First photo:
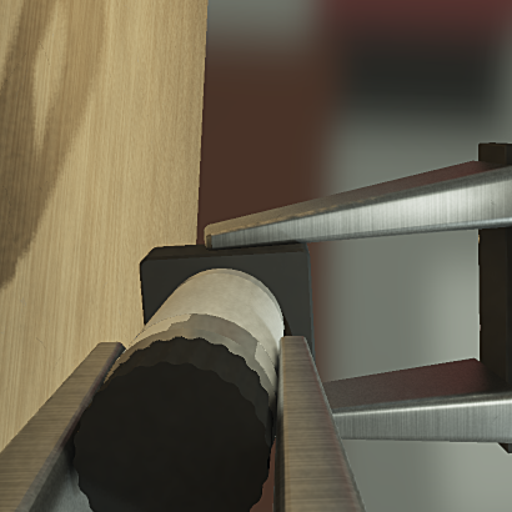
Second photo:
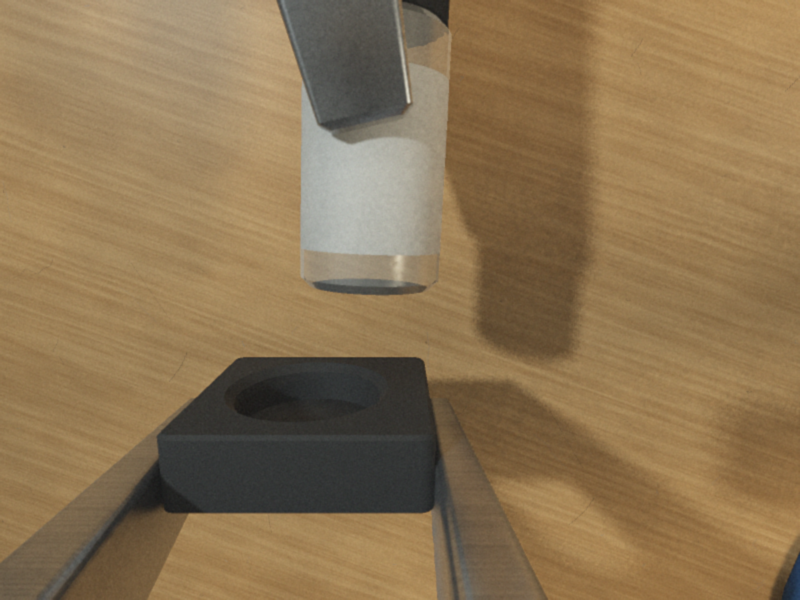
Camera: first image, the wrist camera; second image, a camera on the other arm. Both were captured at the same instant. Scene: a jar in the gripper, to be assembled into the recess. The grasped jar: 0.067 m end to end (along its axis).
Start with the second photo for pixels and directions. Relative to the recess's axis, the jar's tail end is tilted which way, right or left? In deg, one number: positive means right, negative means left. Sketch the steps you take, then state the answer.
Leading end at (369, 285)
30 mm back along its center line: (374, 148)
If it were straight, that would be at (368, 147)
The difference has a component of 6.2 px right
At about 4.64 px/mm, that's 6.2 / 4.64 = 1.3 mm
Its tail end leans asin(1.3 / 30) = 2° that way, so its leading end points left
=> 2
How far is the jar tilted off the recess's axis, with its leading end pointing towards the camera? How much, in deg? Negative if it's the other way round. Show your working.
Leading end at (369, 285)
30 mm back along its center line: (374, 148)
If it were straight, that would be at (368, 147)
The difference has a component of 0.4 px farther from the camera
At about 0.59 px/mm, that's 0.4 / 0.59 = 0.7 mm
Its tail end leans asin(0.7 / 30) = 1° that way, so its leading end points closer to the camera
=> 1
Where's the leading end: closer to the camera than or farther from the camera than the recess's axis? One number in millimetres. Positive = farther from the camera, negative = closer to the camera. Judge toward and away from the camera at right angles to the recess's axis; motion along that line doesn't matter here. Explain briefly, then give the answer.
The second photo: leading end at (369, 285), recess at (308, 387)
The first photo: leading end at (223, 326), recess at (229, 347)
Let g be the gap along the axis, d the offset away from the second photo's camera, and s the offset to the right in the second photo
s ≈ 14.7 mm
In the second photo it looks 21.7 mm out along the axis: 0.94 g + 0.35 d - 0.02 s = 21.7
In the first photo it looks -2.5 mm across the axis (right is positive): -0.93 d - 0.38 s = -2.5
Solving: g = 24.6 mm, d = -3.3 mm
=> -3.3
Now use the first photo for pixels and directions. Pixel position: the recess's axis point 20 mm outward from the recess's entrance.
(223, 375)
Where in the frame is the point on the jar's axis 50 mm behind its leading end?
(190, 409)
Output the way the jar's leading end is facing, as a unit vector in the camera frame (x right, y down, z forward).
[0.00, -0.09, 1.00]
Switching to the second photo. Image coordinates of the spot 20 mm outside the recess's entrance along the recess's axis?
(305, 305)
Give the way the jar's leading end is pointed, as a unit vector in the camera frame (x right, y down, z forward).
[-0.04, 0.99, 0.16]
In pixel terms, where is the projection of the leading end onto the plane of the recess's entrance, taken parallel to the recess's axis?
(371, 389)
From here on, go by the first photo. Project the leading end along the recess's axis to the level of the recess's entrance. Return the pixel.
(230, 298)
